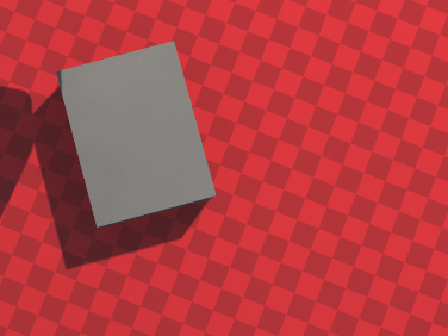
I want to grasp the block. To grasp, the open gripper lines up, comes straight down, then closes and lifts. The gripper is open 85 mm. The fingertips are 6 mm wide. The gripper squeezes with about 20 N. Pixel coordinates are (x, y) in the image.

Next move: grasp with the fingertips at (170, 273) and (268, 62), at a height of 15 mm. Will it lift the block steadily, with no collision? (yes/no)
no
